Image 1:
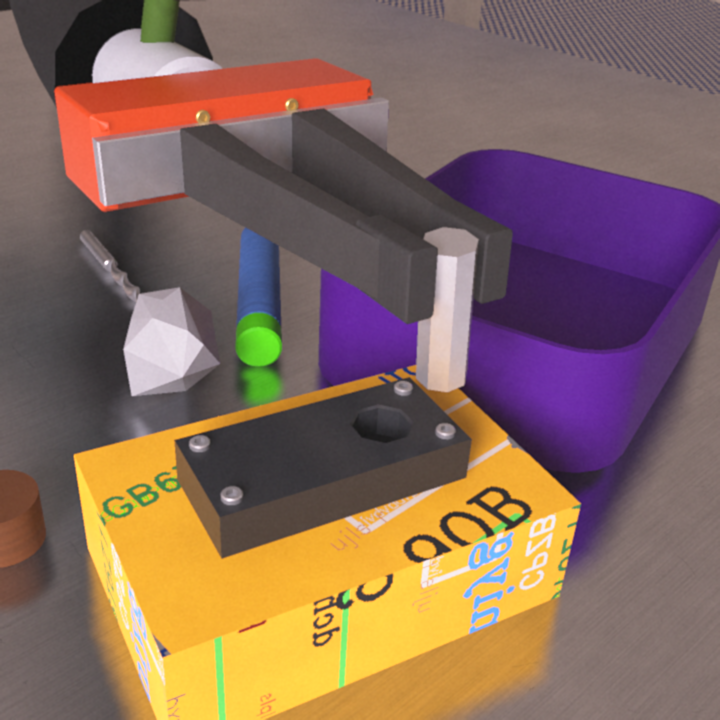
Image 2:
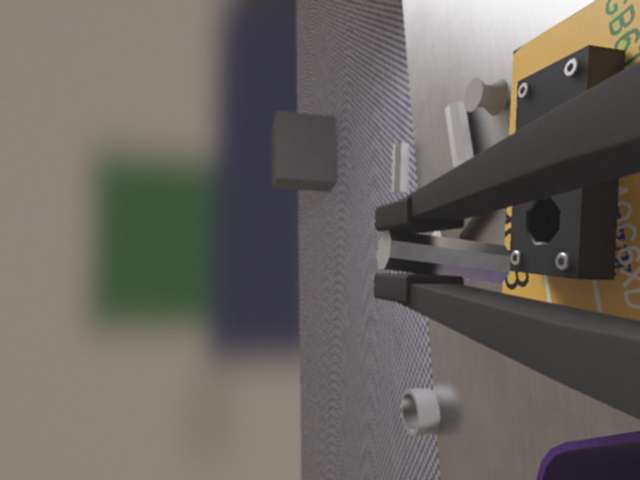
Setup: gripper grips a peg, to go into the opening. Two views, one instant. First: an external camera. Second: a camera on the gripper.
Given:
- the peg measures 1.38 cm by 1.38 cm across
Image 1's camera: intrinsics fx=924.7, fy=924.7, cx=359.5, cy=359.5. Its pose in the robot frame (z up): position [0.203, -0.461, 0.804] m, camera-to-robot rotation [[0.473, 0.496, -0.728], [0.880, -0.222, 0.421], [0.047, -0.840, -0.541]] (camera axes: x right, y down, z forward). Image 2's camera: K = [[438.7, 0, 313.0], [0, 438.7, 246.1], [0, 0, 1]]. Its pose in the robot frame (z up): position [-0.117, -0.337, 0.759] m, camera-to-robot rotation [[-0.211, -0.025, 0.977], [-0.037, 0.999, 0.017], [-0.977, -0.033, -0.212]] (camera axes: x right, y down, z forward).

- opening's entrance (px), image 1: x=381, y=423
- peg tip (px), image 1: x=441, y=375
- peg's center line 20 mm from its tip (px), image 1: x=445, y=318
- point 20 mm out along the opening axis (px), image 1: x=386, y=365
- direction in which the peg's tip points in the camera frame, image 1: [0.00, 0.78, 0.62]
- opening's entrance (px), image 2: x=541, y=220
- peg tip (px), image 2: x=499, y=264
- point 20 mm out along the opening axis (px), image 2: x=492, y=218
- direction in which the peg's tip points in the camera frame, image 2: [0.98, 0.13, 0.15]
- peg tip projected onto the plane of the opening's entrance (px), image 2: x=533, y=265
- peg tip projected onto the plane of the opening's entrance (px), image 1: x=436, y=415
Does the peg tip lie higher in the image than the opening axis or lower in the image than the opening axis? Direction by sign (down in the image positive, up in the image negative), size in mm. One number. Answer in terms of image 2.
17
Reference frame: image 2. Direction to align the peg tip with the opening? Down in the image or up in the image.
up
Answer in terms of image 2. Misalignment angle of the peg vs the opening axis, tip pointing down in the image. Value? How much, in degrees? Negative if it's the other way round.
5
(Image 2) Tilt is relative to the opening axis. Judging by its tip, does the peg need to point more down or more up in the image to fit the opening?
up
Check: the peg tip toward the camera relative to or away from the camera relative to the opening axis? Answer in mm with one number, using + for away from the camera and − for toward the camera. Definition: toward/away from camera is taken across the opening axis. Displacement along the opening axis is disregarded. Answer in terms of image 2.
3
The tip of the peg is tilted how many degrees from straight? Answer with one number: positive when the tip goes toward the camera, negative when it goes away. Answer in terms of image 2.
+4°
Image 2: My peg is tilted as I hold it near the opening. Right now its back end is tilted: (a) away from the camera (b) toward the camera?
a
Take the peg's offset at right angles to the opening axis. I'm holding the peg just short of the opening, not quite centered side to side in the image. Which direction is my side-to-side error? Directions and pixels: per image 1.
Rightward.
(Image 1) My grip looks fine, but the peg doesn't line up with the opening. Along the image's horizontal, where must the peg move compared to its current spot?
To the left of it.
